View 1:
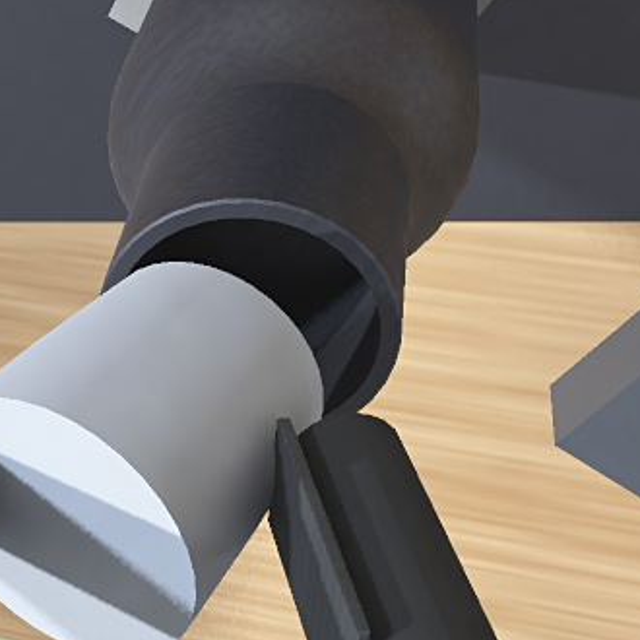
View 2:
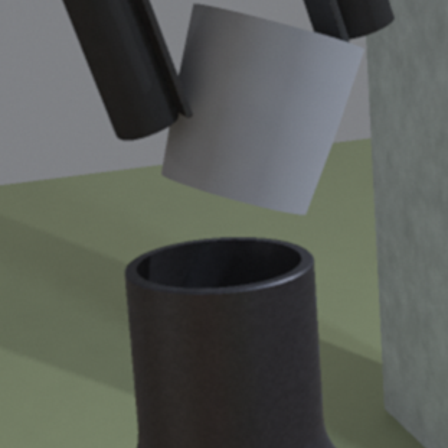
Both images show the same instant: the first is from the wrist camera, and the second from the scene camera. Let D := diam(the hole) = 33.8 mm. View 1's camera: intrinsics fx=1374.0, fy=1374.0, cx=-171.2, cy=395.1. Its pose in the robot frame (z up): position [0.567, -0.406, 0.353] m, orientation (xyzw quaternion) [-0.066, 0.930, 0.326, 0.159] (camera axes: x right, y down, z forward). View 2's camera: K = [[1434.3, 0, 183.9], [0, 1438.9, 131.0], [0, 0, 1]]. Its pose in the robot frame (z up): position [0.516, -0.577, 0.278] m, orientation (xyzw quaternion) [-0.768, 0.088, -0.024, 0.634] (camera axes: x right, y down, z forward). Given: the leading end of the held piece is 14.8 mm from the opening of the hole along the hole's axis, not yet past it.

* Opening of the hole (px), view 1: (243, 330)
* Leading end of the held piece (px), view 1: (206, 368)
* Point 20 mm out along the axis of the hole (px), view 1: (224, 420)
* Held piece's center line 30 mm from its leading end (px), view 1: (73, 509)
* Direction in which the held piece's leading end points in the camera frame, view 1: [0.65, -0.53, 0.54]
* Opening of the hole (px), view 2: (218, 262)
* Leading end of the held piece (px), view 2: (233, 193)
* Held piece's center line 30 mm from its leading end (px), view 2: (272, 47)
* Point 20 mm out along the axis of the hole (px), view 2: (211, 166)
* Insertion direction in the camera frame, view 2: [0.07, 0.98, 0.20]
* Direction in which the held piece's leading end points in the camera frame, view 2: [-0.26, 0.96, 0.04]
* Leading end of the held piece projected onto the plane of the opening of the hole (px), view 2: (238, 265)
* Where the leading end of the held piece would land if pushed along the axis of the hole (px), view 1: (222, 304)

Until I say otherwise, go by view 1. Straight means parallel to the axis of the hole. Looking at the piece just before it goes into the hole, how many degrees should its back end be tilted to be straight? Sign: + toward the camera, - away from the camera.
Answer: +5°

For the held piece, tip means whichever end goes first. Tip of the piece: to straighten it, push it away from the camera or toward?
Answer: Away

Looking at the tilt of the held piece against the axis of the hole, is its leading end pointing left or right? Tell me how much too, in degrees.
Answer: Right, 21°

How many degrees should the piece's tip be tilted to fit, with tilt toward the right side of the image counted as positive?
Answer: -21°

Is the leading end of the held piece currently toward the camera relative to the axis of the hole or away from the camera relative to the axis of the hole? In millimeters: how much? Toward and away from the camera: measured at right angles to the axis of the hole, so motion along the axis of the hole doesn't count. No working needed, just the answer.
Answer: Toward, 3.3 mm

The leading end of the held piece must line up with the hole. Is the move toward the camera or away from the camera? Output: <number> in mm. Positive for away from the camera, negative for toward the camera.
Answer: 3.3

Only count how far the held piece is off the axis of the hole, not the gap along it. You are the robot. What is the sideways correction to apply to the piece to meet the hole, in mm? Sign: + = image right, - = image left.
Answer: +3.4 mm

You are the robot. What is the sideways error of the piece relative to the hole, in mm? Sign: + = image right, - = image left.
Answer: -3.4 mm
